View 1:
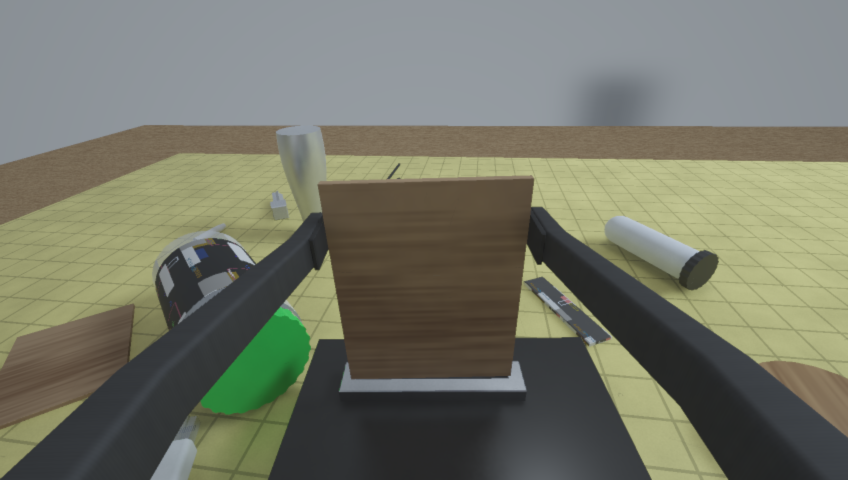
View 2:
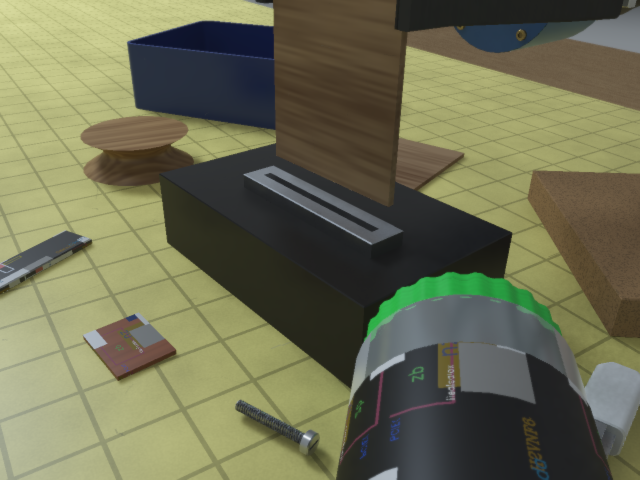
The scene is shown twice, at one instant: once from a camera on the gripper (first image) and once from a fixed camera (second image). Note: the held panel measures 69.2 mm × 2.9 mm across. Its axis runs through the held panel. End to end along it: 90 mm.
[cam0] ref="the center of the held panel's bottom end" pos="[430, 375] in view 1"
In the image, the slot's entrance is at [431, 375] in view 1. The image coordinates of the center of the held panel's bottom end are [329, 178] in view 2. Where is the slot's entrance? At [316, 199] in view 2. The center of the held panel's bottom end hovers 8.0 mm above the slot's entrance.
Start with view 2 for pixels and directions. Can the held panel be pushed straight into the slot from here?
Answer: No. Move the held panel 5 mm to the left and 4 mm nearer to the camera. Then guide it straight in.
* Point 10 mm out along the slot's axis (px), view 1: [431, 360]
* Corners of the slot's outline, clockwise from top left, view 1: [357, 372], [507, 371], [509, 378], [355, 379]
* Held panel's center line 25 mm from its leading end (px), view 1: [429, 331]
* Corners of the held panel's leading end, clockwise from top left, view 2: [276, 155], [281, 154], [393, 205], [387, 207]
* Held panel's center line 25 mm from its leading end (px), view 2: [331, 120]
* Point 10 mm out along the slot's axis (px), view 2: [316, 177]
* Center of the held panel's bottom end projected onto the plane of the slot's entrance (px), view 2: [329, 195]
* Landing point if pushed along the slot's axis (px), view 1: [430, 387]
